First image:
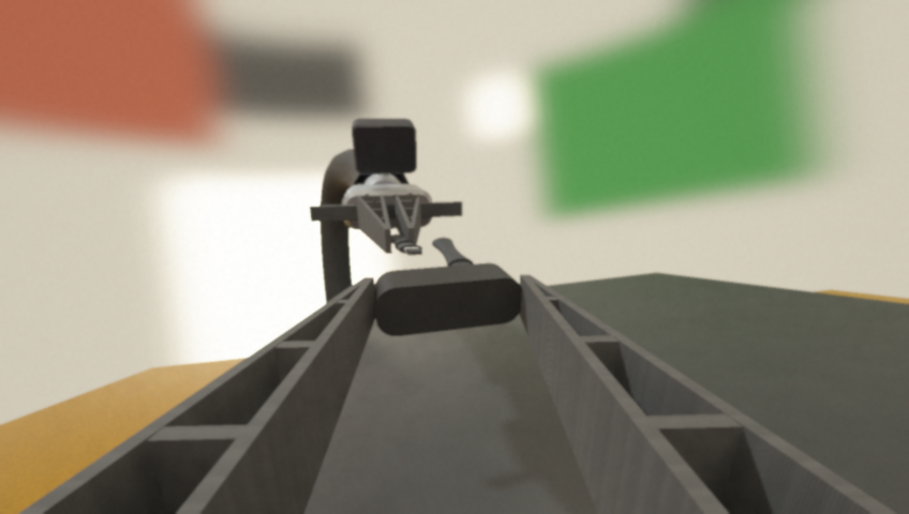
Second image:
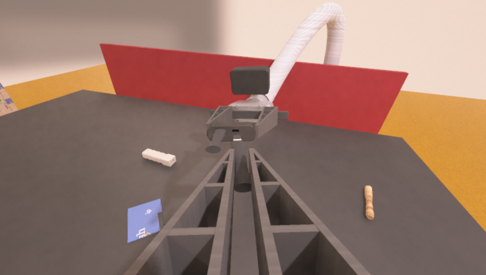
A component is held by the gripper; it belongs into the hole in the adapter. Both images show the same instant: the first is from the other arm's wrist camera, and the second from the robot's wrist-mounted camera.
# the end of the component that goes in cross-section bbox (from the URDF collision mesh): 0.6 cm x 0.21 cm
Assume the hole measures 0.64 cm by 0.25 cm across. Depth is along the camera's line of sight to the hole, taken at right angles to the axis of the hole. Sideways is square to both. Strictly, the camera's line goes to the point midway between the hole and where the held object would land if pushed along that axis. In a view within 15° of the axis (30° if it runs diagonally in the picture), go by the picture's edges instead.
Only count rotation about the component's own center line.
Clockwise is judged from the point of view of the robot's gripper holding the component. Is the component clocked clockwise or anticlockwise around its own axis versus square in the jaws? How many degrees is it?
0°
